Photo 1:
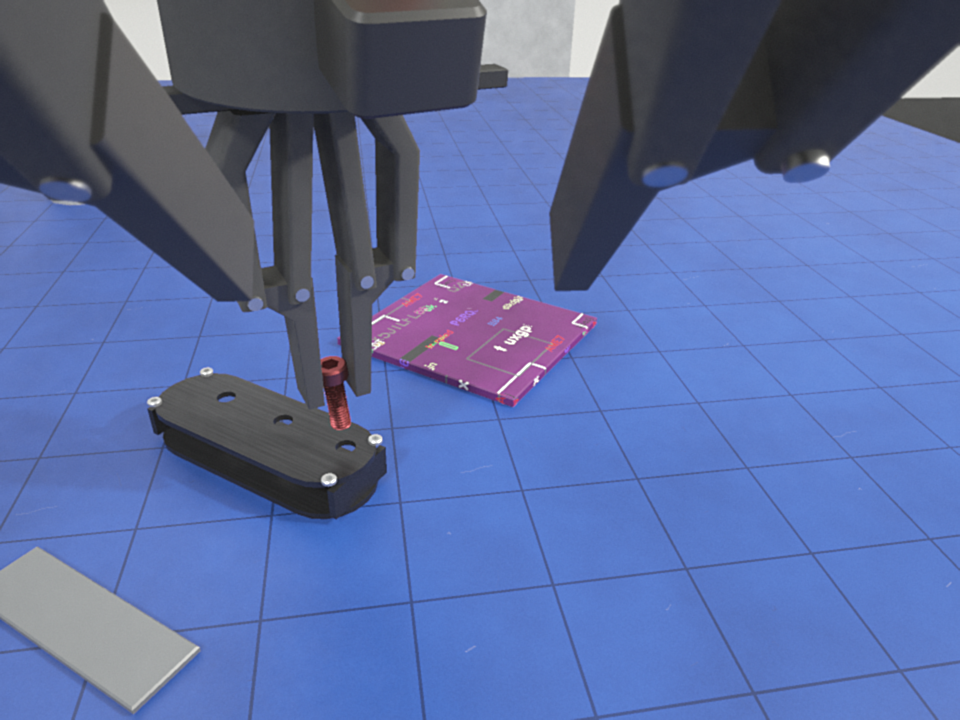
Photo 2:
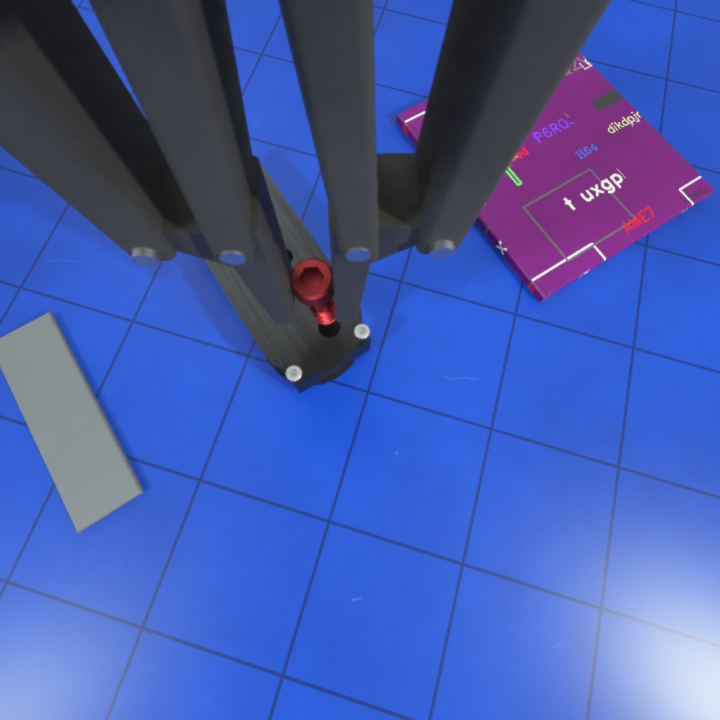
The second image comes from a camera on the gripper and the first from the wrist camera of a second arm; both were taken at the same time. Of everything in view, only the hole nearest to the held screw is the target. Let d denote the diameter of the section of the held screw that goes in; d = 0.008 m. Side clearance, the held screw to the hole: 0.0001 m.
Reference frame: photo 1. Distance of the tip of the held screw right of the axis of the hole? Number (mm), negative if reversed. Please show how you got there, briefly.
Tip at [341, 424], hole at [345, 446]
Gap along the axis ≈ 11.0 mm
Pushed straight in, it lands at [343, 446]
Its miss has a component of 2.0 px left
Scale that way ≈ 2.54 px/mm
Offset = 2.0 / 2.54 = 0.8 mm
Answer: -0.8
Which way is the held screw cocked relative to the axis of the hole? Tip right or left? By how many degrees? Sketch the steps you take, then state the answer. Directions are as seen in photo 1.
Tip at [341, 424]
20 mm back along its center line: [333, 383]
If it were straight, that would be at [337, 381]
The difference has a component of 3.9 px left
At about 2.7 px/mm, that's 3.9 / 2.7 = 1.4 mm
Its top leans asin(1.4 / 20) = 4° that way, so its tip points right
Answer: Right, 4°
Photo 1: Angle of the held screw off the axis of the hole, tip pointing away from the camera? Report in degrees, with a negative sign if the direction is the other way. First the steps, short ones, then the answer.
If it were straight, the held screw would be seen about 54° from end-on
It's seen about 52° from end-on
Its top leans 54 - 52 = 2° towards the camera, so its tip points away from the camera
Answer: 2
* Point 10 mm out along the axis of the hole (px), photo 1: [343, 426]
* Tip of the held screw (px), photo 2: [325, 314]
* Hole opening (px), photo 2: [329, 326]
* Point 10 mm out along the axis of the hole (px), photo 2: [327, 316]
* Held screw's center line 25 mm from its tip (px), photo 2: [313, 283]
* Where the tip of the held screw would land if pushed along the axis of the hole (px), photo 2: [327, 325]
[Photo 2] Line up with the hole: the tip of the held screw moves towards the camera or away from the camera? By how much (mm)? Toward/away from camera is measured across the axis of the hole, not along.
Towards, 0.4 mm
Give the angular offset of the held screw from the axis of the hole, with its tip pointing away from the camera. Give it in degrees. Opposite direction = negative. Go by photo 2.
1
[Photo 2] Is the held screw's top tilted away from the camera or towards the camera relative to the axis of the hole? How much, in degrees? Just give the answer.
Towards, 1°
